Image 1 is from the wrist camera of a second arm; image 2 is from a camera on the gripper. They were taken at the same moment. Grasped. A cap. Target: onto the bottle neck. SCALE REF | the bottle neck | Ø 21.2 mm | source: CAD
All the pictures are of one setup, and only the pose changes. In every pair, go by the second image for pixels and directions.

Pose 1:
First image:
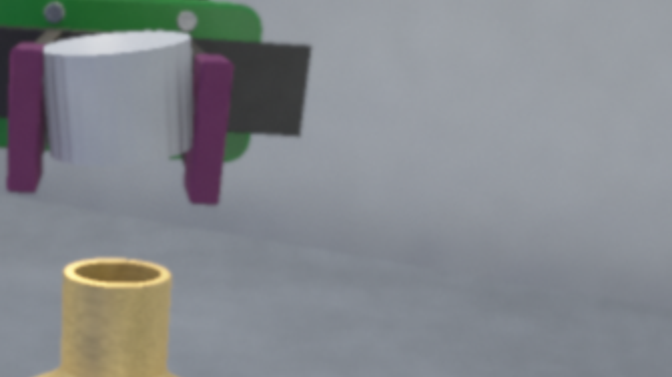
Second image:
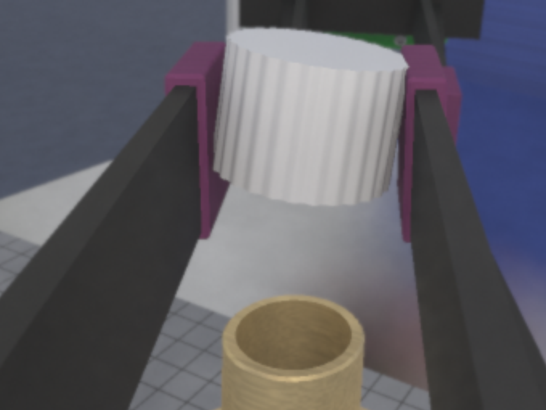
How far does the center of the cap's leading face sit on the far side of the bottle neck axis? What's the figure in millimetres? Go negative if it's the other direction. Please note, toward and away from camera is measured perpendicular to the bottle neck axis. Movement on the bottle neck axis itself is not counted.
4.2
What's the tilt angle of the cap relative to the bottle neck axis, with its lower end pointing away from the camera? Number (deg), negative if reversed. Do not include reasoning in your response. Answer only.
-4
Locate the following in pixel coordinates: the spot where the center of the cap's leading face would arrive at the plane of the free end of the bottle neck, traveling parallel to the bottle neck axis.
[296, 316]
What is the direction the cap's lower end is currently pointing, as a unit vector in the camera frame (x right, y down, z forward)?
[-0.16, 0.97, 0.16]

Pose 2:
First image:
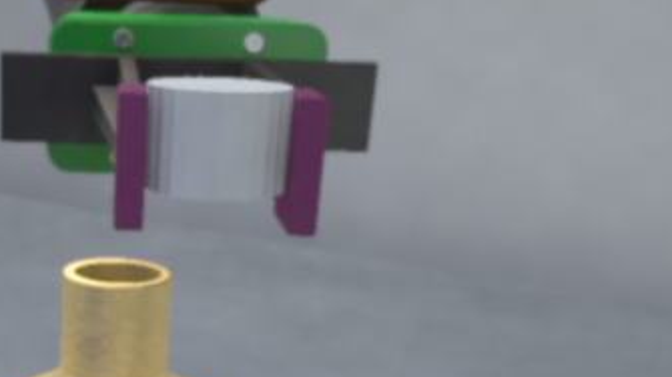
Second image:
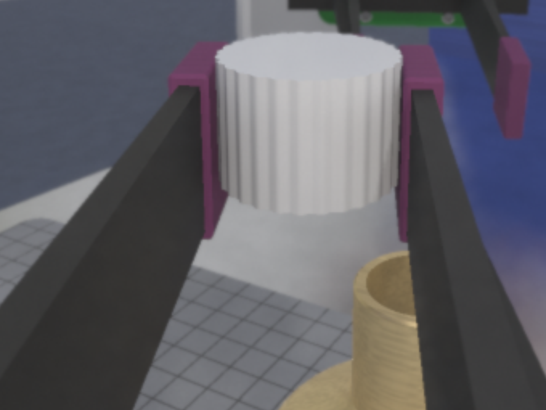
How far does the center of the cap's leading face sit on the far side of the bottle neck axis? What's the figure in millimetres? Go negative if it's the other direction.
0.8
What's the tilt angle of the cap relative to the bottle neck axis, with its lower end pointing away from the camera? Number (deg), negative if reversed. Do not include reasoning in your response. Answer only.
0
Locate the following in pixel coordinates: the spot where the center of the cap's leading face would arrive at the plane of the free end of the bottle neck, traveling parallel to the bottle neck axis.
[309, 278]
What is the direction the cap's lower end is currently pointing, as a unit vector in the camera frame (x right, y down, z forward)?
[-0.02, 0.97, 0.24]

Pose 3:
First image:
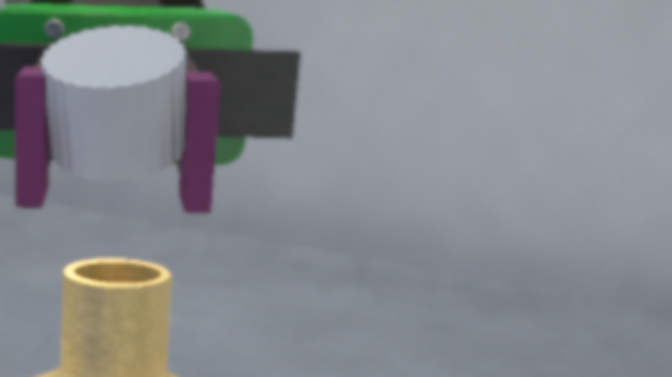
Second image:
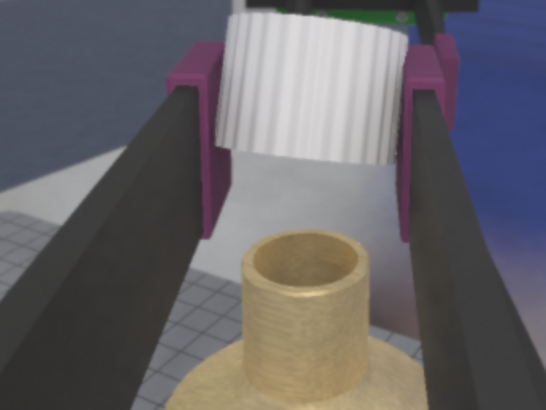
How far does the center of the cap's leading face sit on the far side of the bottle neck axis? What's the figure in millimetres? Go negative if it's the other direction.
-10.0
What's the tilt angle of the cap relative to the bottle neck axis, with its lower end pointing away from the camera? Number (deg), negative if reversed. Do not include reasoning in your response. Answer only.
-20
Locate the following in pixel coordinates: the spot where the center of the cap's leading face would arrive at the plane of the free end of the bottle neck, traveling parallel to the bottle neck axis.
[304, 292]
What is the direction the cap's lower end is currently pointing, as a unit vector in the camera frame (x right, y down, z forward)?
[-0.11, 0.99, -0.10]

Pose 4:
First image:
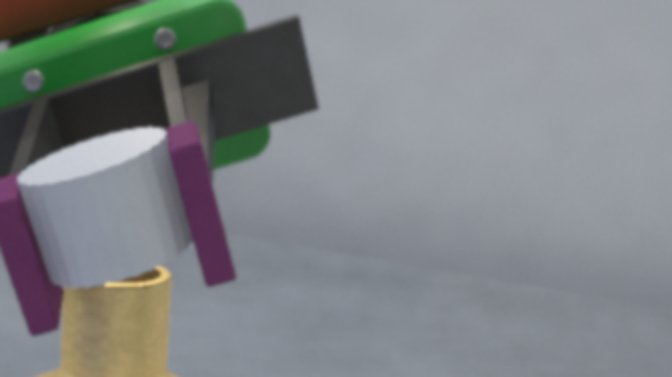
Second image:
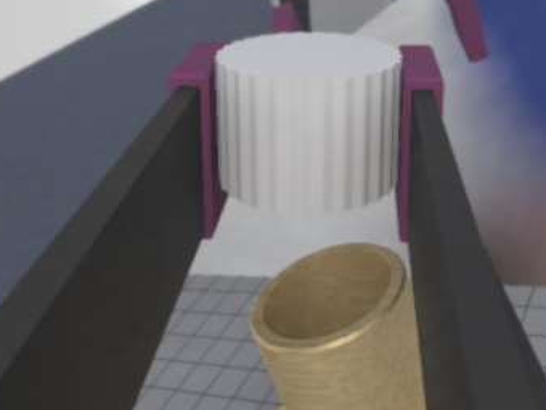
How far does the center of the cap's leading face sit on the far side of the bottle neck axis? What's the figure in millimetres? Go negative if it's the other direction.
18.1
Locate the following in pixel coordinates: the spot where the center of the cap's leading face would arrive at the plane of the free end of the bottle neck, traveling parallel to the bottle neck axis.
[326, 217]
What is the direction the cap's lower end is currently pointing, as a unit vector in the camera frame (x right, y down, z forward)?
[-0.02, 0.97, 0.24]

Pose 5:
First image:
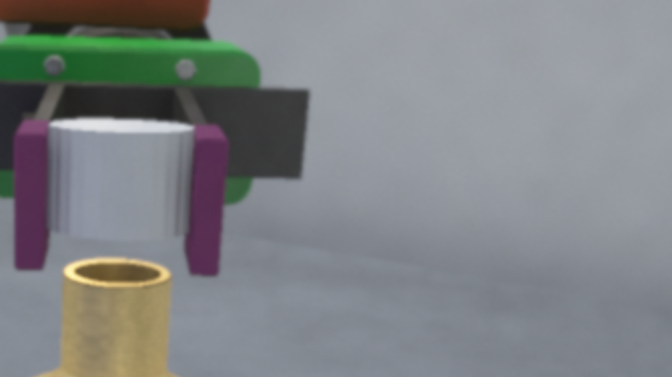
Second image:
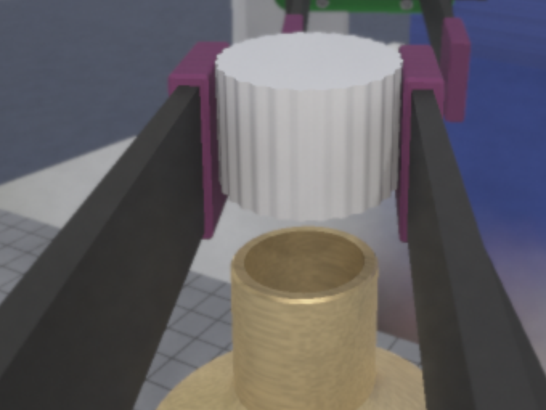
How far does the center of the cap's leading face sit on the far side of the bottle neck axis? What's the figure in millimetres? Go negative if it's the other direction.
6.4
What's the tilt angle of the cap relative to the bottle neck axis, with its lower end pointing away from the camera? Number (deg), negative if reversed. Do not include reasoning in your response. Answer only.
3
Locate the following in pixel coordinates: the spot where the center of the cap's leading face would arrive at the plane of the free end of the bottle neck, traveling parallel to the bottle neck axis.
[309, 237]
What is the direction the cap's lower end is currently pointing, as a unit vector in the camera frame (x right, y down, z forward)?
[-0.02, 0.96, 0.28]

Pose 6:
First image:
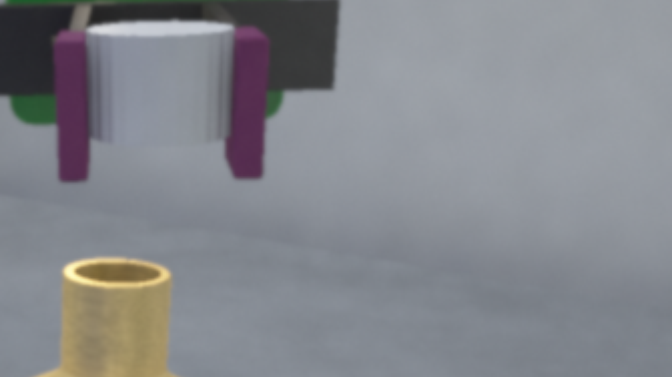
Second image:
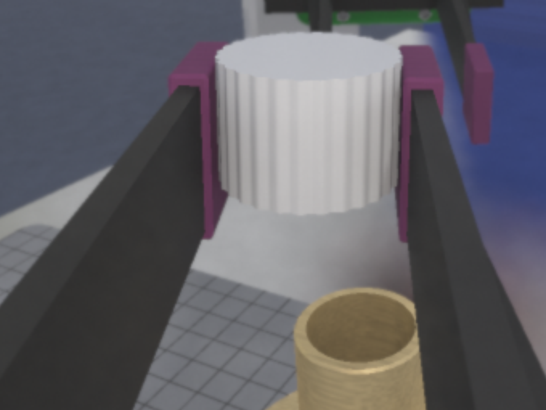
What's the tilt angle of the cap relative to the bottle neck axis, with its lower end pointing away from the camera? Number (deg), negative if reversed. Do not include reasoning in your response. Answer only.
-2
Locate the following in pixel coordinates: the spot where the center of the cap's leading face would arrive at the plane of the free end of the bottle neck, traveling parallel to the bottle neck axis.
[317, 327]
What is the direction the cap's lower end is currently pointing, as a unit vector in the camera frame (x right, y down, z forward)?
[-0.02, 0.97, 0.24]
